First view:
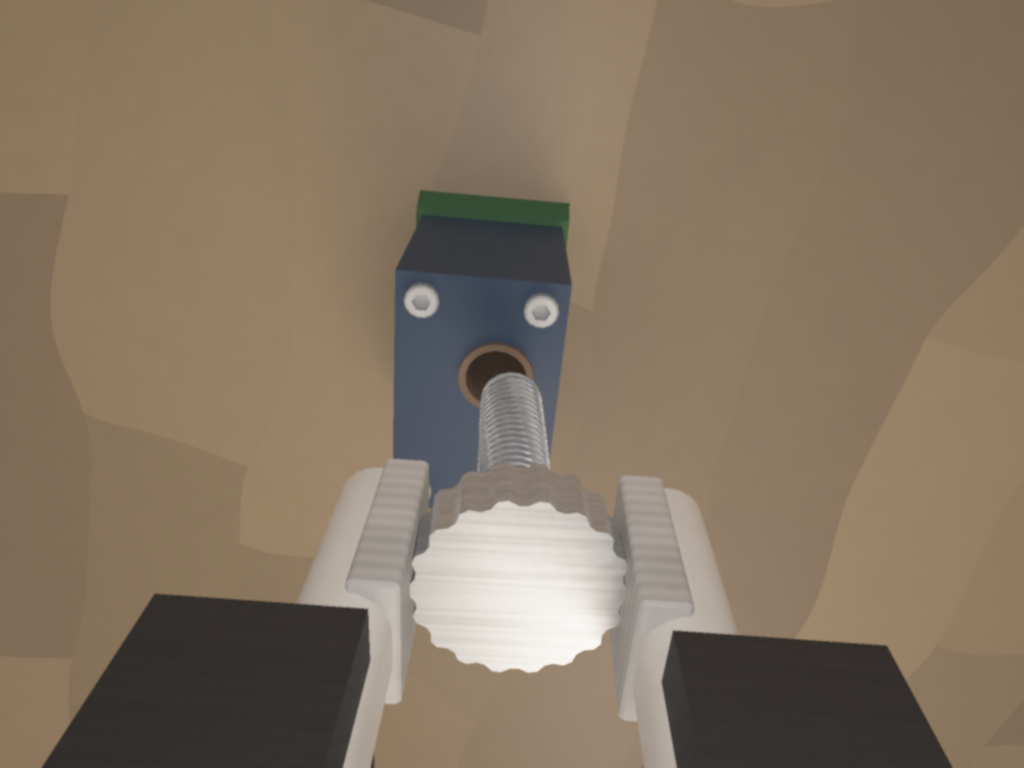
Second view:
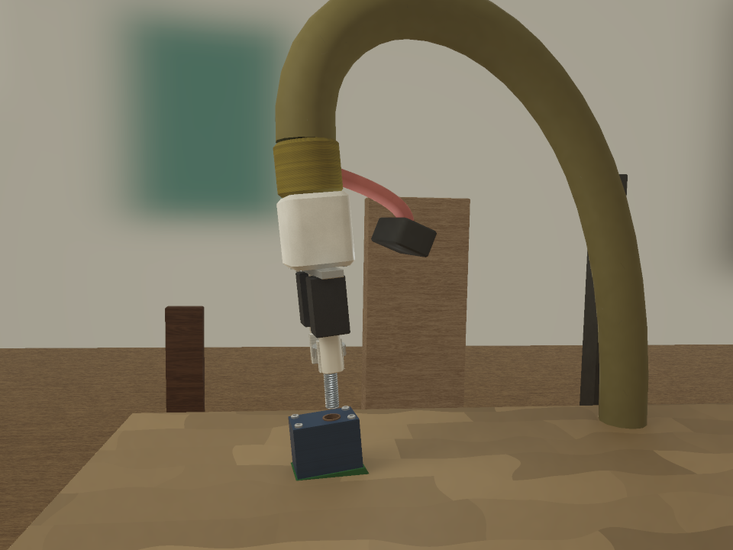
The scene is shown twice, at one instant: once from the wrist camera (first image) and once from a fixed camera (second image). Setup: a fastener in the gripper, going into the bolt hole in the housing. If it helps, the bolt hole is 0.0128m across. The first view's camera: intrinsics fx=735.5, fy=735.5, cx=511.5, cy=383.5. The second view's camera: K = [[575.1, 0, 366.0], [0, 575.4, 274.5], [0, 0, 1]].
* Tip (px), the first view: (510, 398)
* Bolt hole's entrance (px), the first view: (496, 379)
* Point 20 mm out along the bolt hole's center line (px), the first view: (492, 428)
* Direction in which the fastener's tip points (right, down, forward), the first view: [-0.02, -0.44, 0.90]
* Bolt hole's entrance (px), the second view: (331, 416)
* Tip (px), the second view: (332, 406)
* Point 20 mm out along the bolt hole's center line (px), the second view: (329, 394)
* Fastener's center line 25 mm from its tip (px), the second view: (330, 378)
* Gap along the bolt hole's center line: 9.6 mm
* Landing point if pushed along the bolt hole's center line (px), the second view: (333, 417)
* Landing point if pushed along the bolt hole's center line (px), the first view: (511, 376)

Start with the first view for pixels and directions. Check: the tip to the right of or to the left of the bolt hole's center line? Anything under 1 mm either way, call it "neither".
Right

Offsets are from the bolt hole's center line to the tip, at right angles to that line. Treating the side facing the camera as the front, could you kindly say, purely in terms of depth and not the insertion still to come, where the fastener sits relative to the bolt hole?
In front of it

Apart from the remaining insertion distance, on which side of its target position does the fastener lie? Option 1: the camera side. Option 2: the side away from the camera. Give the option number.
1

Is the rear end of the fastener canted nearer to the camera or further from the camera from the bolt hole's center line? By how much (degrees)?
Nearer, 1°
